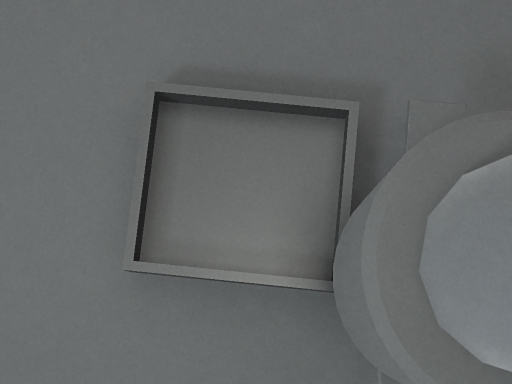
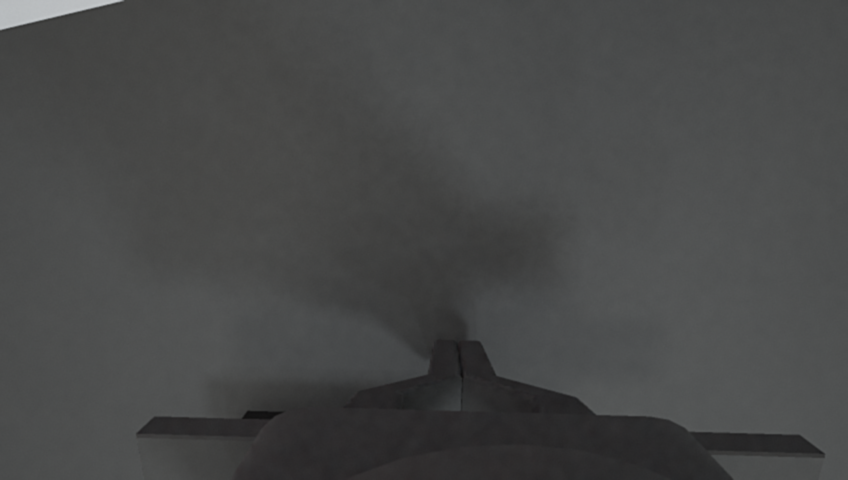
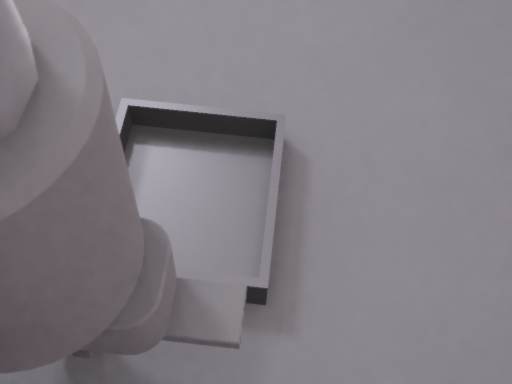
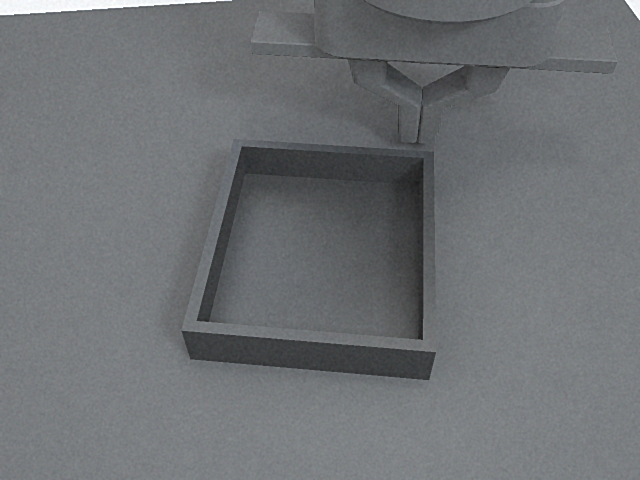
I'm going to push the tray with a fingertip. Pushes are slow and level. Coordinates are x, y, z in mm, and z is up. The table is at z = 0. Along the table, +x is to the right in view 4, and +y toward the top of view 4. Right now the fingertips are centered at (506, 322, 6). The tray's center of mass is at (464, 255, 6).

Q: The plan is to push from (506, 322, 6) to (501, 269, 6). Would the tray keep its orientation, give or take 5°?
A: No.
